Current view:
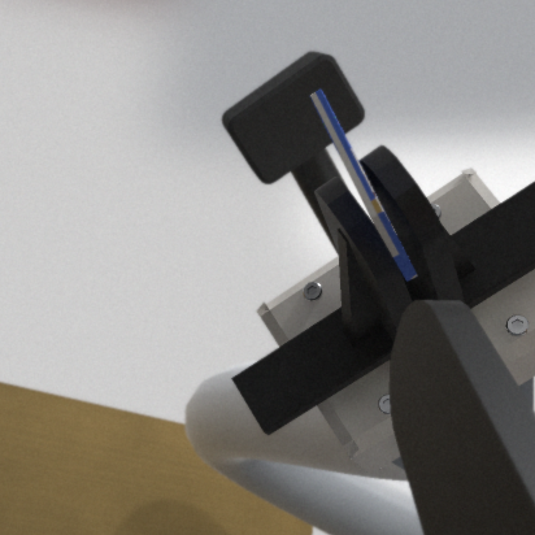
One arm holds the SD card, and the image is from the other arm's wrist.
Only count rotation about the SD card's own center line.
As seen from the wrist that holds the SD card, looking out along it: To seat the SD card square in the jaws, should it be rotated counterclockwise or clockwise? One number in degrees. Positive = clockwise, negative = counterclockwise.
8.6

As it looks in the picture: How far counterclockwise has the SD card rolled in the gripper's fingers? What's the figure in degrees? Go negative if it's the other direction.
-8.6

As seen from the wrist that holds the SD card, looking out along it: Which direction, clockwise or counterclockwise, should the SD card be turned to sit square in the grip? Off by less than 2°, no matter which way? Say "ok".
Clockwise
